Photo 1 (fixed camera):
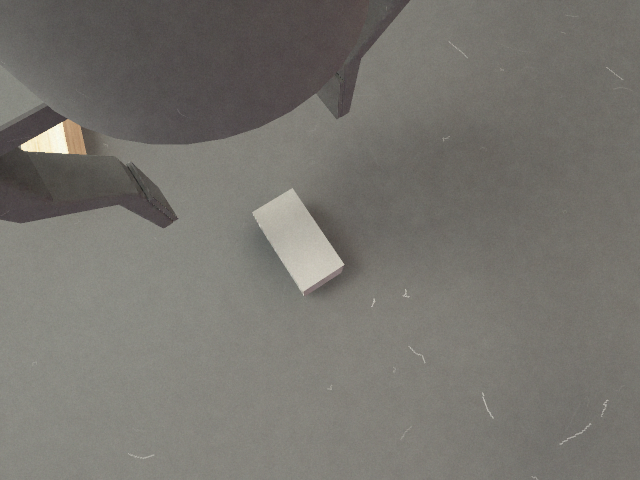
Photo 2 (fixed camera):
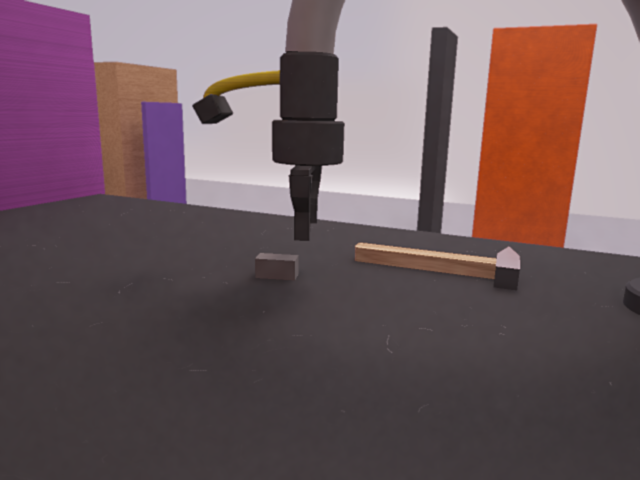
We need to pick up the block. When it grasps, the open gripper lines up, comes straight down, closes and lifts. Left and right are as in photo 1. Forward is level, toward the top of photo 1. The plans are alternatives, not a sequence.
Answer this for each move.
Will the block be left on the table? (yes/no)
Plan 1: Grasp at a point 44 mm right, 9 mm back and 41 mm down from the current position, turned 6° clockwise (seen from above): yes
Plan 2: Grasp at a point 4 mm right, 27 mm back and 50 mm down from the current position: no
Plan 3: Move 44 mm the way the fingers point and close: yes
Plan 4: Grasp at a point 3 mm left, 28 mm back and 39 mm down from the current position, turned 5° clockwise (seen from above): no
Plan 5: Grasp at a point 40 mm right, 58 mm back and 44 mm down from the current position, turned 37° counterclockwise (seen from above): yes
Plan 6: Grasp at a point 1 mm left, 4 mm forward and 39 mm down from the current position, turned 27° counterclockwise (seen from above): yes
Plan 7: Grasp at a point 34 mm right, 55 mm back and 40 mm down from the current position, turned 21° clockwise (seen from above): yes
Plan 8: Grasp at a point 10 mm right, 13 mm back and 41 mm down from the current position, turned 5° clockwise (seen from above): no
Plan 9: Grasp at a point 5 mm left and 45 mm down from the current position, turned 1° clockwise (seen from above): yes
